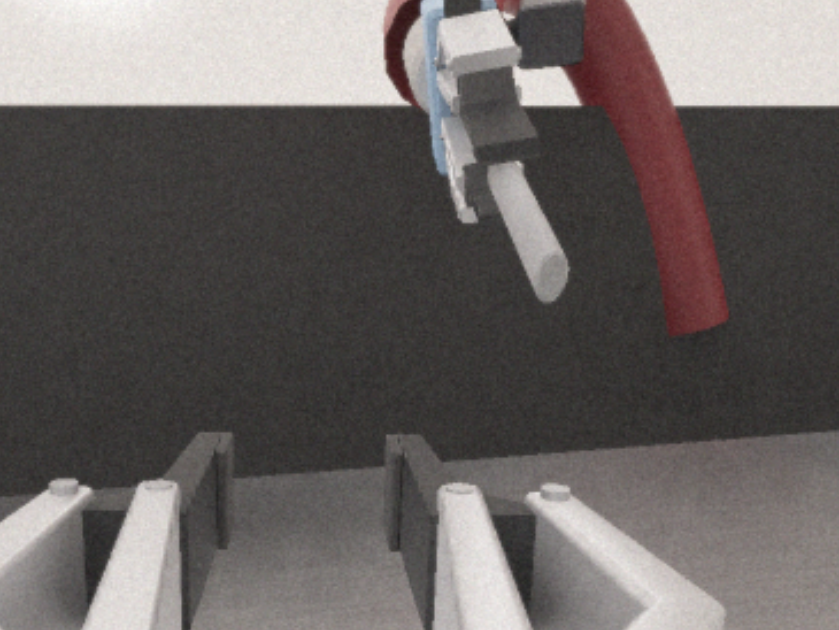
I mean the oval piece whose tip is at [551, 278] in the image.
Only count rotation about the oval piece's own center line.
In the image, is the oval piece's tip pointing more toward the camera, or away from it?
Toward
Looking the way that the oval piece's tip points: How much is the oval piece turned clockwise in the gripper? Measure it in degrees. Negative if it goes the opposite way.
-8.3
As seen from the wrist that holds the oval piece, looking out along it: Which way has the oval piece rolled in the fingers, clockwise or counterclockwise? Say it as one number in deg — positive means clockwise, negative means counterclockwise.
-8.3
